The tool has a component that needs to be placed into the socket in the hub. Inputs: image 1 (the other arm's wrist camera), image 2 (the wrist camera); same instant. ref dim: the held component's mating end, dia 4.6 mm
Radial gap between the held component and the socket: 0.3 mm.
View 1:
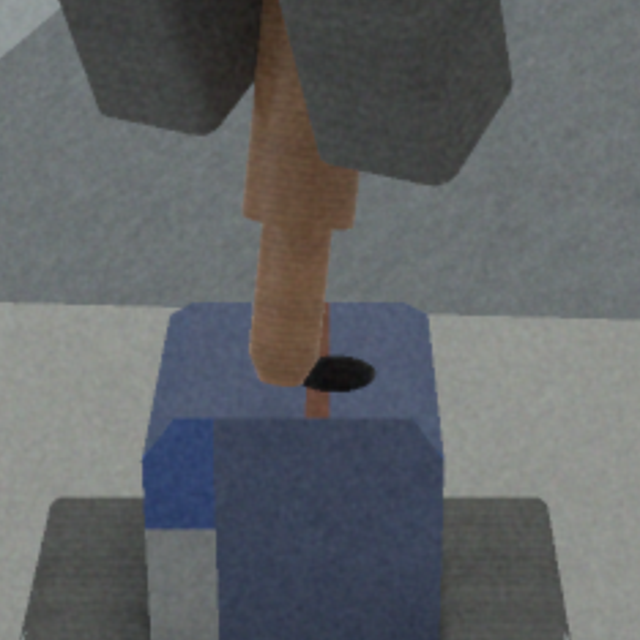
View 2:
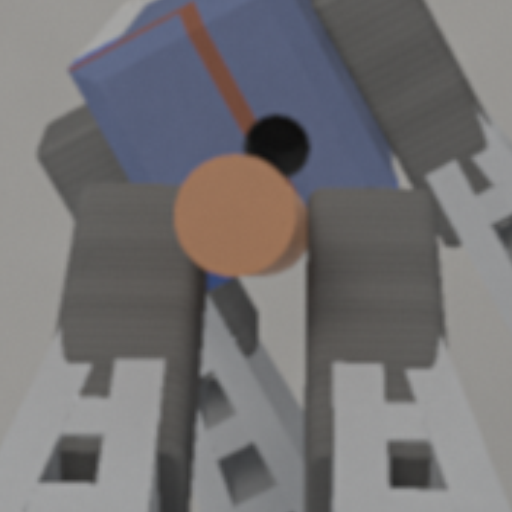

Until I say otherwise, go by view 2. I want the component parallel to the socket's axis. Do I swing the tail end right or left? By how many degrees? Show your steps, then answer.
Tip at [270, 231]
30 mm back along its center line: [249, 222]
If it were straight, that would be at [257, 336]
The difference has a component of 7.8 px left
At about 14.59 px/mm, that's 7.8 / 14.59 = 0.5 mm
Its tail end leans asin(0.5 / 30) = 1° that way, so its tip points right
Answer: 1° right

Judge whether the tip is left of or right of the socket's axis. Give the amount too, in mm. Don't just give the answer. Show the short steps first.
Tip at [270, 231], socket at [276, 147]
Gap along the axis ≈ 2.4 mm
Pushed straight in, it lands at [271, 224]
Its miss has a component of 5.2 px left
Scale that way ≈ 11.76 px/mm
Offset = 5.2 / 11.76 = 0.4 mm
Answer: 0.4 mm left

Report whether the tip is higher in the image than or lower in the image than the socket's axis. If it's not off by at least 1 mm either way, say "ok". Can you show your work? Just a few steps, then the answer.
Tip at [270, 231], socket at [276, 147]
Gap along the axis ≈ 2.4 mm
Pushed straight in, it lands at [271, 224]
Its miss has a component of 77.7 px down in the image
Scale that way ≈ 11.52 px/mm
Offset = 77.7 / 11.52 = 6.7 mm
Answer: Lower

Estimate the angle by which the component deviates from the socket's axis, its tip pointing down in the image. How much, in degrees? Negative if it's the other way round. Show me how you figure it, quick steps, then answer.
Tip at [270, 231]
30 mm back along its center line: [249, 222]
If it were straight, that would be at [257, 336]
The difference has a component of 110.8 px up in the image
At about 14.19 px/mm, that's 110.8 / 14.19 = 7.8 mm
Its tail end leans asin(7.8 / 30) = 15° that way, so its tip points down in the image
Answer: 15
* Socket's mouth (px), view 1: [335, 373]
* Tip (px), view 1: [280, 381]
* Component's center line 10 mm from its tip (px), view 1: [296, 233]
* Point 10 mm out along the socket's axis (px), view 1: [335, 242]
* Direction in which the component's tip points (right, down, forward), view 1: [-0.11, 0.97, 0.21]
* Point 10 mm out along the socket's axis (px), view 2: [273, 171]
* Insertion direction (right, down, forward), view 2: [0.02, -0.14, 0.99]
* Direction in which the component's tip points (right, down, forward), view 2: [0.03, 0.12, 0.99]
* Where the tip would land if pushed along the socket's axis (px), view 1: [281, 412]
